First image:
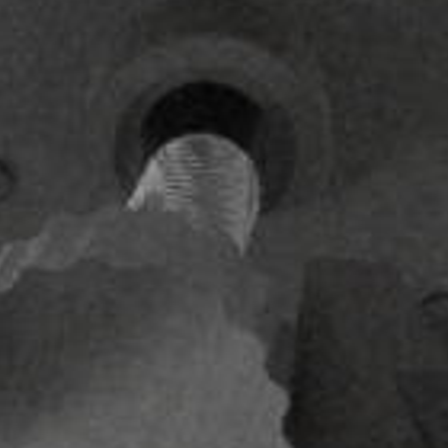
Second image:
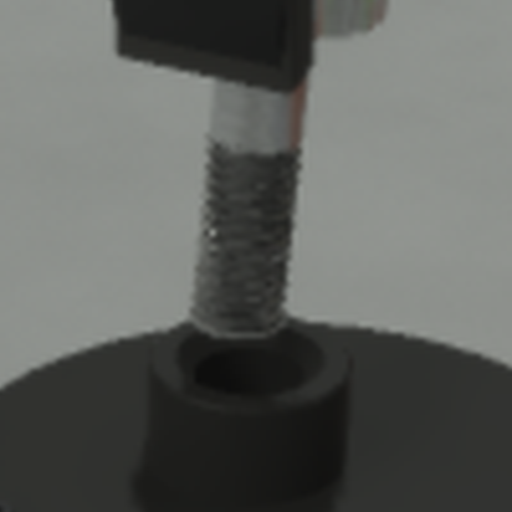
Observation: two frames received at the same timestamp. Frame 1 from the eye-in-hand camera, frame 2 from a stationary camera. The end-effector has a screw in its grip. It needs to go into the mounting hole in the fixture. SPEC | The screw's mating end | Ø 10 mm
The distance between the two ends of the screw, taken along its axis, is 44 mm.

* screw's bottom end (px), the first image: (202, 187)
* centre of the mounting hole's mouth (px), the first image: (204, 152)
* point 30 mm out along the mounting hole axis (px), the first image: (203, 300)
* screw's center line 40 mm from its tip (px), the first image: (118, 396)
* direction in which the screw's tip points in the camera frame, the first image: [0.25, -0.35, 0.90]
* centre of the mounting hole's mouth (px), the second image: (250, 358)
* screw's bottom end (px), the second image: (236, 323)
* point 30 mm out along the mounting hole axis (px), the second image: (262, 100)
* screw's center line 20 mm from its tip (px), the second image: (255, 142)
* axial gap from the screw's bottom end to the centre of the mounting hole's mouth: 3.8 mm
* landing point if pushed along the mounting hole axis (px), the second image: (235, 355)
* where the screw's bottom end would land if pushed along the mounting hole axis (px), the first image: (202, 170)
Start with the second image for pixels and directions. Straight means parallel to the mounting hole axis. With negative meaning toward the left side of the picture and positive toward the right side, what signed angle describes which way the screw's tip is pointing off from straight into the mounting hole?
-3.1°
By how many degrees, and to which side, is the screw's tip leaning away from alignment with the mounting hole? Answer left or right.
3.1 degrees, left
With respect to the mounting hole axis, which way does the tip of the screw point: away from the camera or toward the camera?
toward
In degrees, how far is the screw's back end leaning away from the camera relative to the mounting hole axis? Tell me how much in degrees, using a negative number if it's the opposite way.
7.3
